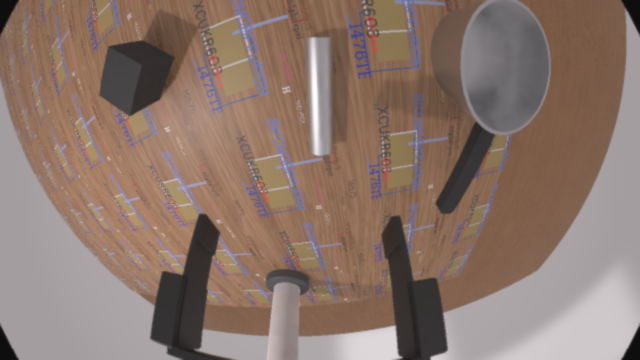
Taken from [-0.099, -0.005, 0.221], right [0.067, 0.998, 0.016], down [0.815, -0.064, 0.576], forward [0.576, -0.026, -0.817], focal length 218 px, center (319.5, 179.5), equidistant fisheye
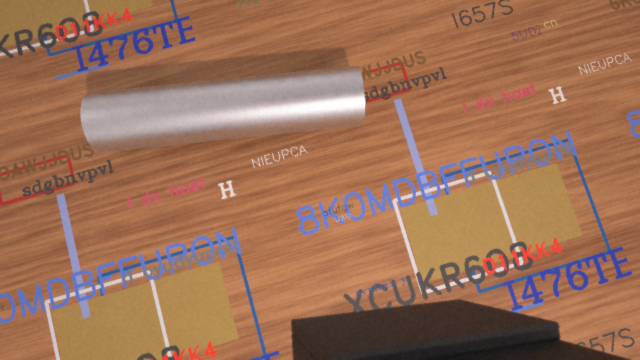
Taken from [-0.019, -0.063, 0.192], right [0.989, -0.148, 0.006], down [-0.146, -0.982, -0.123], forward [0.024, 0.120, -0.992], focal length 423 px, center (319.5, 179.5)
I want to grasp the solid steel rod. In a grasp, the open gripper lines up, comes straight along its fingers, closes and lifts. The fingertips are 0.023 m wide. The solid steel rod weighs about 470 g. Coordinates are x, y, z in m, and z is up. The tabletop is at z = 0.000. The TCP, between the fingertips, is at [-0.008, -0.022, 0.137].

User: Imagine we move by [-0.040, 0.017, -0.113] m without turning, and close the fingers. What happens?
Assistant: It slips out of the fingers as they lift.

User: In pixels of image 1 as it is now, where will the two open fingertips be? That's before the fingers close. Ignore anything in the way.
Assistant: [264, 102] and [374, 103]

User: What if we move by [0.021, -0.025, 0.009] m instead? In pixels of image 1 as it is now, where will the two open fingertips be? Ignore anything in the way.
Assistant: [191, 254] and [345, 262]

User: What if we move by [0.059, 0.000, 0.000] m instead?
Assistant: [243, 274] and [374, 275]

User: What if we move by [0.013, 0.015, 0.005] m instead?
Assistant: [240, 243] and [406, 242]

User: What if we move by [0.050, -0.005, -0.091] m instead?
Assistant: [256, 194] and [354, 194]

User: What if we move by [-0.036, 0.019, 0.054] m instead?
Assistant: [171, 264] and [482, 259]

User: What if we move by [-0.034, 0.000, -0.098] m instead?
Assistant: [243, 115] and [359, 114]

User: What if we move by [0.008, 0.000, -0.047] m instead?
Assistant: [238, 187] and [369, 188]

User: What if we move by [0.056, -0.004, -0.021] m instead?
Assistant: [242, 251] and [365, 252]
